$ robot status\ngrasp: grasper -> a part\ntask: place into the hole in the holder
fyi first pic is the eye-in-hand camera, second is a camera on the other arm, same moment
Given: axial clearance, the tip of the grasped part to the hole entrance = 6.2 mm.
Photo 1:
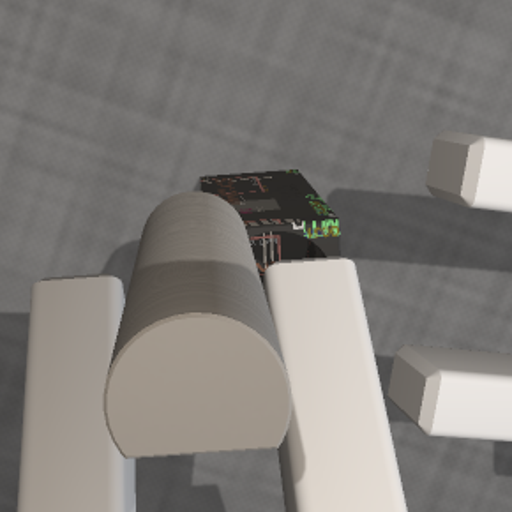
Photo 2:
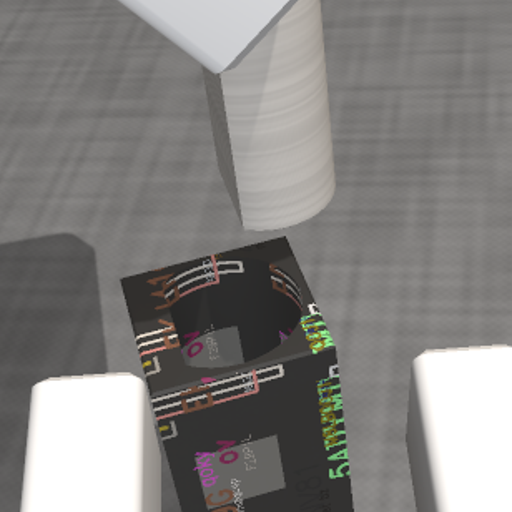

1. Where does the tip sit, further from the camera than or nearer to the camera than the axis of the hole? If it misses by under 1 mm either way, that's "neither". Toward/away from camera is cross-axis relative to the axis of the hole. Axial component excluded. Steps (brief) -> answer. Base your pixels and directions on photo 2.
Photo 2: tip at (268, 191), hole at (222, 309)
Photo 1: tip at (194, 243), hole at (277, 287)
Let g be the gap along the axis, d the offset away from photo 2's camera, and s the offset to the right in photo 2
s ≈ 9.1 mm
In photo 2 it looks 15.4 mm out along the axis: 0.75 g + 0.67 d - 0.03 s = 15.4
In photo 1 it looks -11.2 mm across the axis (right is positive): -0.91 d + 0.42 s = -11.2
Solving: g = 6.2 mm, d = 16.5 mm
=> Further

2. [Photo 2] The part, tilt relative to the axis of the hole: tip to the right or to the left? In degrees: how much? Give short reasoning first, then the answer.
Tip at (268, 191)
20 mm back along its center line: (252, 68)
If it were straight, that would be at (250, 69)
The difference has a component of 2.1 px to the right
At about 7.56 px/mm, that's 2.1 / 7.56 = 0.3 mm
Its back end leans asin(0.3 / 20) = 1° that way, so its tip points to the left
=> Left, 1 deg

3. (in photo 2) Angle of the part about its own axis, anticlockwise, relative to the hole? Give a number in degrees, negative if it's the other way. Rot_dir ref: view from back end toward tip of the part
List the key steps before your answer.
Across its tip, its midline runs from (216, 203) to (319, 179)
Matched to the hole, that would run from (216, 203) to (319, 179)
So it's rolled about 0°
=> 0
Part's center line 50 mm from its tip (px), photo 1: (196, 326)
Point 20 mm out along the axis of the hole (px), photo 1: (289, 319)
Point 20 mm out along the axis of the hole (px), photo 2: (199, 192)
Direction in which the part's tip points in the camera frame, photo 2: [0.10, 0.74, 0.66]
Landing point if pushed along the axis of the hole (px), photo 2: (273, 224)
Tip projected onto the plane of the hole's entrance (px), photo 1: (193, 235)

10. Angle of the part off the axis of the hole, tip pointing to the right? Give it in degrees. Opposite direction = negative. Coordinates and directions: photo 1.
1
